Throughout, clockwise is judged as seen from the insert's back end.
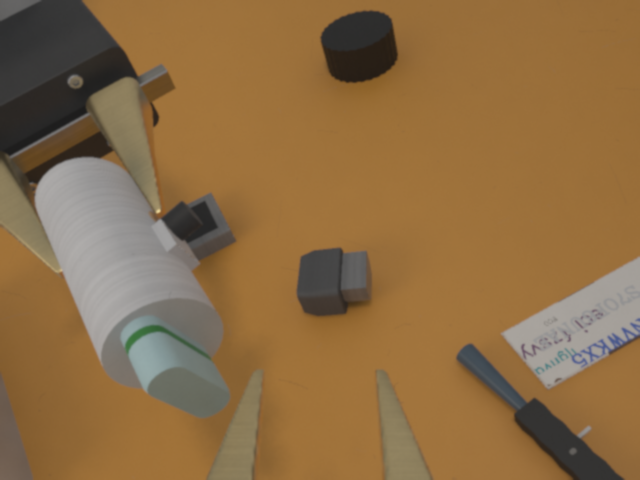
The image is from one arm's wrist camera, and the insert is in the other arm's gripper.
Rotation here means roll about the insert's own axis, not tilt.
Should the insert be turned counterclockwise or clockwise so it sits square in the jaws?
Counterclockwise
